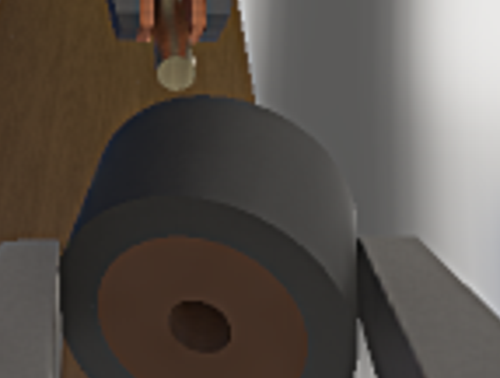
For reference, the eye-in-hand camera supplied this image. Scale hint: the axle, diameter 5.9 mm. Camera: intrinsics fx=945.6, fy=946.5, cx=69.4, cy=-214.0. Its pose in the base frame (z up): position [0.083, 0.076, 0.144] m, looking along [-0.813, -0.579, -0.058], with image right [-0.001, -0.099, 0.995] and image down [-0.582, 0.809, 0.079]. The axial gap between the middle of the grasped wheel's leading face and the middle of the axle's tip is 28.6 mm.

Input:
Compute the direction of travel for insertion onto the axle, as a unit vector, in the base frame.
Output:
[-0.62, -0.78, -0.06]
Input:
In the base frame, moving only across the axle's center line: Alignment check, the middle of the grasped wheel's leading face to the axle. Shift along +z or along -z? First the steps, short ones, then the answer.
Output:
Move right ≈ -3.2 mm, along [0.15, -0.19, 0.97]
Move to the far side ≈ -0.7 mm, along [-0.77, 0.59, 0.24]
z: -3.2 × 0.97 + -0.7 × 0.24 = -3.3 mm
Final answer: -z
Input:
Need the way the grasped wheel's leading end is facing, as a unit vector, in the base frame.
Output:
[-0.60, -0.77, 0.20]
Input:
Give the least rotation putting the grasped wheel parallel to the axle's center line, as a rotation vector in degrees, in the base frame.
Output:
[12, -9, -1]
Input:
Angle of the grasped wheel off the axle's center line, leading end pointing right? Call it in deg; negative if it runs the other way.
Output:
15
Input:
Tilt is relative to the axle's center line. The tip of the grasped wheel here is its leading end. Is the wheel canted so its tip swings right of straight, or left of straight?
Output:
Right
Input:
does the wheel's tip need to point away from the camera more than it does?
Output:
no
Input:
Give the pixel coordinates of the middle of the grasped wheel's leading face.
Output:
(222, 205)
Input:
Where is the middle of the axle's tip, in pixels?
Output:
(176, 73)
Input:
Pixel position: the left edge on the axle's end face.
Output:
(157, 76)
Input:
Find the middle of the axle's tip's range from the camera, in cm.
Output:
15.2 cm
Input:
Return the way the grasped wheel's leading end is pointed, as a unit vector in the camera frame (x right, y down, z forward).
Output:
[0.28, -0.26, 0.92]
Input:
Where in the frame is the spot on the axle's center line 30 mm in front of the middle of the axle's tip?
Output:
(197, 212)
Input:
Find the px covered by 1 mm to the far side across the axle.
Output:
5.7
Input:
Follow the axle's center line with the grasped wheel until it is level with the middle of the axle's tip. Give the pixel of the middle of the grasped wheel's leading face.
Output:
(197, 74)
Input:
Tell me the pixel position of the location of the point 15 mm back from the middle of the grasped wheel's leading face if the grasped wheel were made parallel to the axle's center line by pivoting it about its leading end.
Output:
(240, 302)
